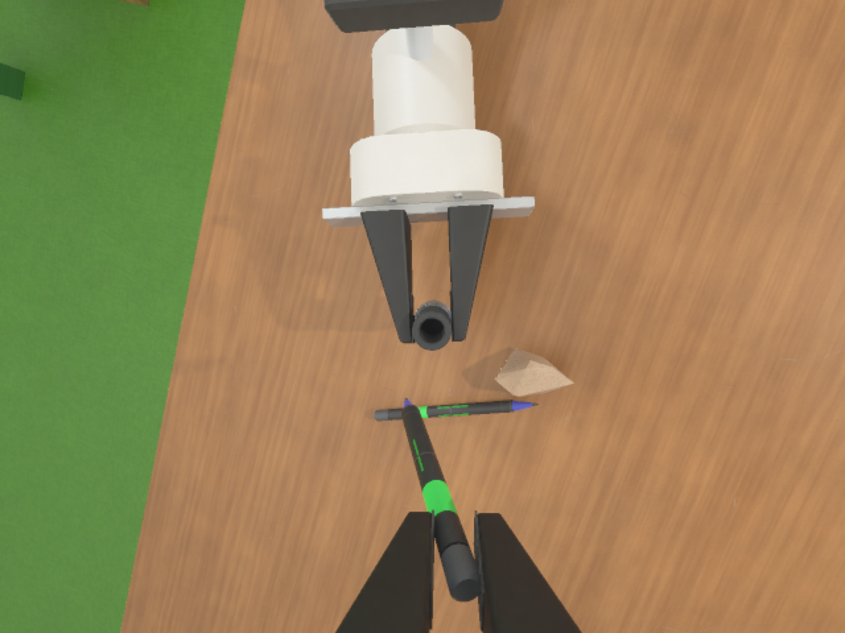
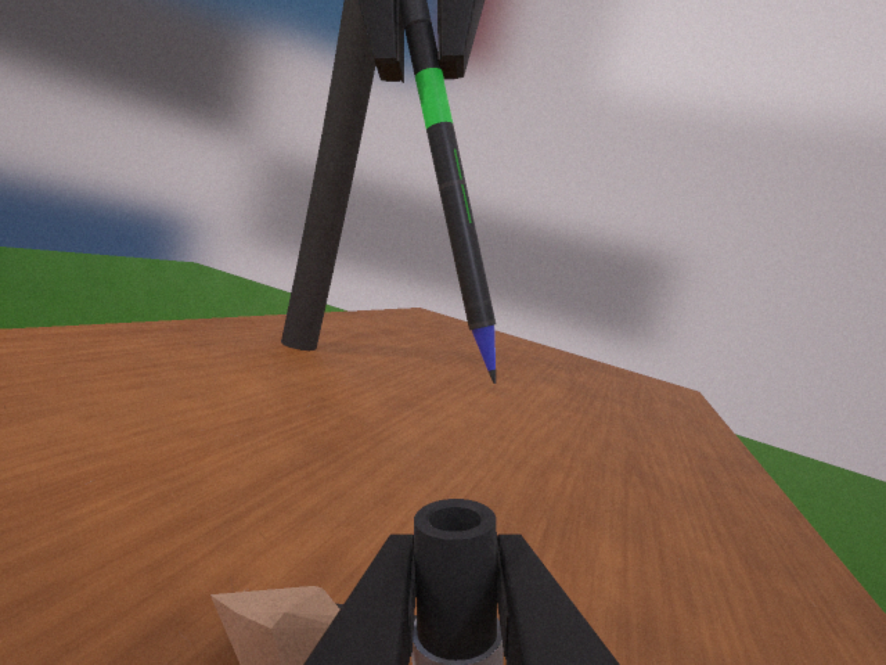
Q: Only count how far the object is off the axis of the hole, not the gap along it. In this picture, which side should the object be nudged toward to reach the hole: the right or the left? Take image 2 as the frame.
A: It should be nudged toward the left.
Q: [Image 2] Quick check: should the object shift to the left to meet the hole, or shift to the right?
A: It should shift to the left.
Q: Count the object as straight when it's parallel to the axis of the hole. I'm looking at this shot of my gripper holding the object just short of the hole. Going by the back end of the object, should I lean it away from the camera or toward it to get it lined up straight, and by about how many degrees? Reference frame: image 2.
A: Toward the camera, 6°
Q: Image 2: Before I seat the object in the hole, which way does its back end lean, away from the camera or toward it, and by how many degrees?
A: Away from the camera, by 6 degrees.
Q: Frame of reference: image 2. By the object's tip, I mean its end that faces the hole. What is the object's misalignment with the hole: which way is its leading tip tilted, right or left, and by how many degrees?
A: Right, 11 degrees
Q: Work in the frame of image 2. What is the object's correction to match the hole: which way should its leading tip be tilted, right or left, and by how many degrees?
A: Left, 11 degrees
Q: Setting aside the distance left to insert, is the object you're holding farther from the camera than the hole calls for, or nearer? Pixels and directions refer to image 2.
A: Farther
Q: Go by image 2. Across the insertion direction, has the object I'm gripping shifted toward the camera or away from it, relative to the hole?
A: It has shifted away from the camera.
